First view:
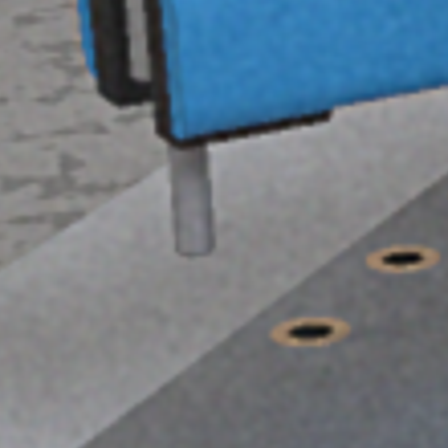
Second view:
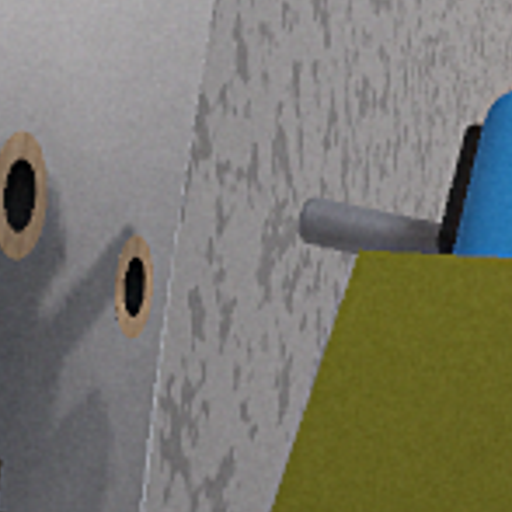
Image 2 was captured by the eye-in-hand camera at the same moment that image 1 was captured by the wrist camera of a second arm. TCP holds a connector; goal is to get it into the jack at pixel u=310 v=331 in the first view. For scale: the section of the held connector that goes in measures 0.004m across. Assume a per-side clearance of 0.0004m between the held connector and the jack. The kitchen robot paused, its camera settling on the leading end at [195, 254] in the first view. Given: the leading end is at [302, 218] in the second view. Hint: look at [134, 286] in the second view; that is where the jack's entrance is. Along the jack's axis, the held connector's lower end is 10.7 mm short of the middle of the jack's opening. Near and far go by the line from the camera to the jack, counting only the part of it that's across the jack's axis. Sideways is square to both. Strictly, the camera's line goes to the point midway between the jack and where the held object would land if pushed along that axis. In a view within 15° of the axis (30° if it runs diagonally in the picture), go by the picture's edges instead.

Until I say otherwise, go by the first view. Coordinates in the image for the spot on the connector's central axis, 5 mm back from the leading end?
[192, 205]

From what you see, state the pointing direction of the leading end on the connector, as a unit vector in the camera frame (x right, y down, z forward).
[0.05, 0.97, 0.24]

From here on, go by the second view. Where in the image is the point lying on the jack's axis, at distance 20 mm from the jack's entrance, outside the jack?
[391, 310]

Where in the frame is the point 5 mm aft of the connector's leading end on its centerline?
[361, 231]

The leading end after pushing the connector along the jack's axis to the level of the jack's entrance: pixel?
[179, 207]

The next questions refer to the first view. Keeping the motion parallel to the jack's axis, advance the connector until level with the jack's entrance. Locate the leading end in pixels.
[205, 355]

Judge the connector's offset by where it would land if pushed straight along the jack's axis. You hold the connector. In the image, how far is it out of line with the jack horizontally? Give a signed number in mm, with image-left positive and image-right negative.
+10.8 mm

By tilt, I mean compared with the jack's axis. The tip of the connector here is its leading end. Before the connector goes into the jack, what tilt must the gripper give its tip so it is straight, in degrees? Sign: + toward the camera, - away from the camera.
-9°

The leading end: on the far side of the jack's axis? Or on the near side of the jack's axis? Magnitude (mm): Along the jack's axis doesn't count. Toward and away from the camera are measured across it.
4.2 mm to the near side

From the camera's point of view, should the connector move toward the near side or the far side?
Toward the far side.

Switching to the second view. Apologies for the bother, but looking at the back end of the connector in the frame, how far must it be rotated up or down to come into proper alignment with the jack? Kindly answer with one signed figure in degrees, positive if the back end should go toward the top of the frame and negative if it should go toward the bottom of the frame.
+9°

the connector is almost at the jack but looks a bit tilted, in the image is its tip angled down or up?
its tip is angled up.
